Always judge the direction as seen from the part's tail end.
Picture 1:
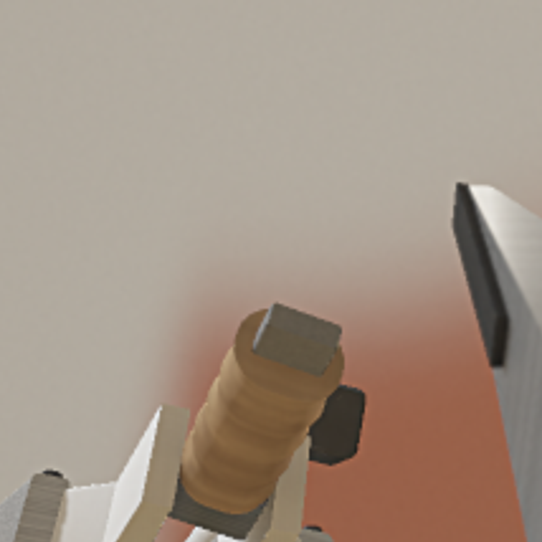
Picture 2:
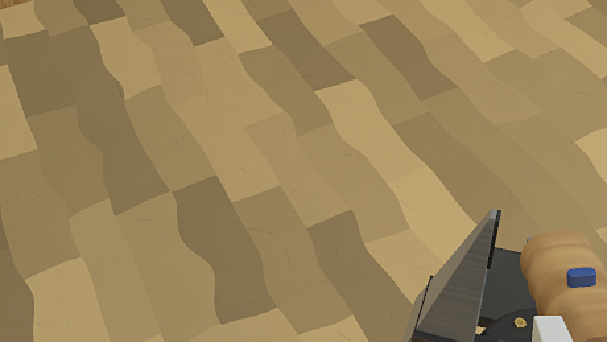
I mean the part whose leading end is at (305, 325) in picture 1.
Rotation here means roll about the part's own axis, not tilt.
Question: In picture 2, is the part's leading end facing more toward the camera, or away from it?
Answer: away
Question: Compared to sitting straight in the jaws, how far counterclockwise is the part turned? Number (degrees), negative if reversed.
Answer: 7
